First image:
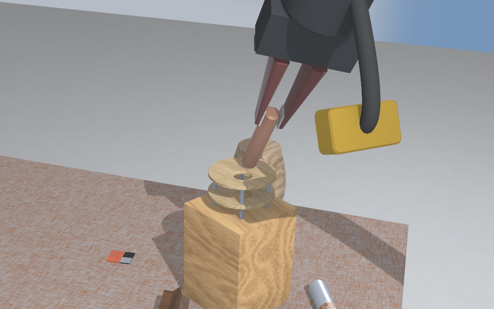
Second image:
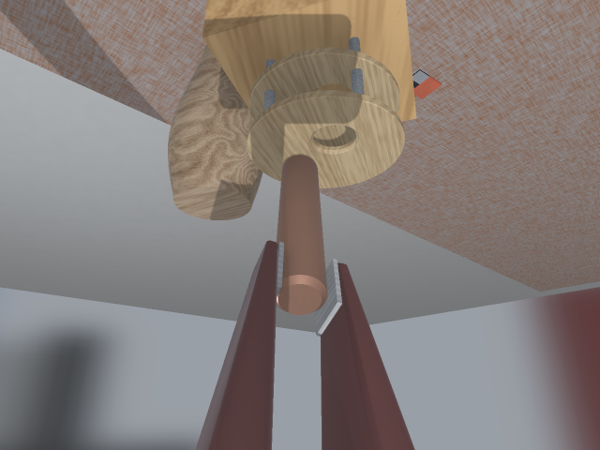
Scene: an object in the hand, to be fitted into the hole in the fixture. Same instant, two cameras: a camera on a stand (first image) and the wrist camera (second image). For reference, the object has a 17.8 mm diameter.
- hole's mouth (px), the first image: [242, 175]
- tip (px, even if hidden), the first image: [248, 162]
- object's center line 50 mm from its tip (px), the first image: [261, 135]
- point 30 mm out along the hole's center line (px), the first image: [243, 150]
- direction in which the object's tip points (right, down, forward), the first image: [-0.27, 0.58, 0.77]
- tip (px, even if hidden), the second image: [299, 169]
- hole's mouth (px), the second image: [334, 140]
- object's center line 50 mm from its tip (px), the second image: [299, 227]
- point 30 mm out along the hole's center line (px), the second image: [337, 197]
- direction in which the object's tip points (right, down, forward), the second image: [0.00, -0.58, 0.82]
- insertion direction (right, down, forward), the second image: [0.00, -0.92, 0.40]
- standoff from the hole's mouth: 0.49 cm
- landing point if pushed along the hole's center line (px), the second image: [299, 161]
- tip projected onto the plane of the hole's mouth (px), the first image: [248, 166]

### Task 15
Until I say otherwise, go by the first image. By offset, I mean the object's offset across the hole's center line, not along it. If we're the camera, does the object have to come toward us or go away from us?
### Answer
toward us

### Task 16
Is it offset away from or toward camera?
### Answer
Away

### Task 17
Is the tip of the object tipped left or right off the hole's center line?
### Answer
left

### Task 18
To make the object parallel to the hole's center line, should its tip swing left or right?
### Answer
right

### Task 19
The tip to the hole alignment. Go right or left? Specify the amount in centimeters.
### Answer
left, 0.61 cm

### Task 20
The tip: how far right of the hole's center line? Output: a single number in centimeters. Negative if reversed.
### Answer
0.61

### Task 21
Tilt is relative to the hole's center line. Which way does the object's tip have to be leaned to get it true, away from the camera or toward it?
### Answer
Toward

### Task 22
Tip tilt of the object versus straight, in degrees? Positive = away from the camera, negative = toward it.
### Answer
+28°

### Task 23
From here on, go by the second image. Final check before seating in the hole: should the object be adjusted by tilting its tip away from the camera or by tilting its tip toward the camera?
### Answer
It should be adjusted by tilting its tip 31° toward the camera.
